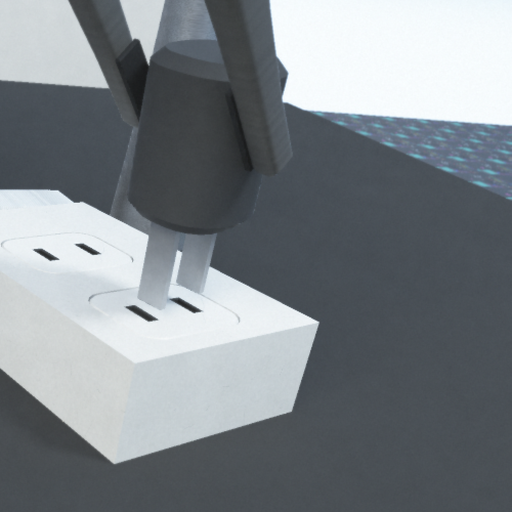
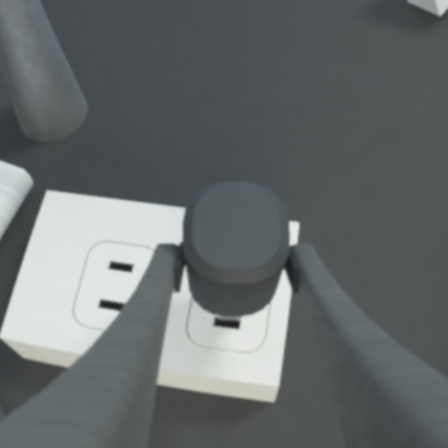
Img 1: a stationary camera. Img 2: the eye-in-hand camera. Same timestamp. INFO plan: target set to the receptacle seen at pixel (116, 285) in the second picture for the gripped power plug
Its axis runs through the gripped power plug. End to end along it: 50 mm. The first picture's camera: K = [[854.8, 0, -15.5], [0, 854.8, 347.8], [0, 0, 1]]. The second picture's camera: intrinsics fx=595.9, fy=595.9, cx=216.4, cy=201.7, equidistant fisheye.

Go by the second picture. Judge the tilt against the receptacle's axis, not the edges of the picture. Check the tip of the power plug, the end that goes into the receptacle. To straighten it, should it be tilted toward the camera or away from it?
Toward the camera

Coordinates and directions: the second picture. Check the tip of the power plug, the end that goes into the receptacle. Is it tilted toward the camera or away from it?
Away from it

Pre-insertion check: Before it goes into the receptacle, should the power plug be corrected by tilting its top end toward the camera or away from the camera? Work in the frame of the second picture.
Its top end should be tilted 5° away from the camera.

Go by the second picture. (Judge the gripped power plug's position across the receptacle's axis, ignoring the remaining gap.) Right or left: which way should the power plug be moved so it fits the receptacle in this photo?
left

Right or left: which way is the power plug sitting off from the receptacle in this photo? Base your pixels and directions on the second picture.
right

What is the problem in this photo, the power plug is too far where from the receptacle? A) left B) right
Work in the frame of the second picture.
B

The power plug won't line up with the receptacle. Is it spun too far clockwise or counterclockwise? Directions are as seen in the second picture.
It's spun 9° too far counterclockwise.

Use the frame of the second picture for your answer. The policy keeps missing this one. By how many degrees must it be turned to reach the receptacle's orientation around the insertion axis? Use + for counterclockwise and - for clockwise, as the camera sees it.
-9°

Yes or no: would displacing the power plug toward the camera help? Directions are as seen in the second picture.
No
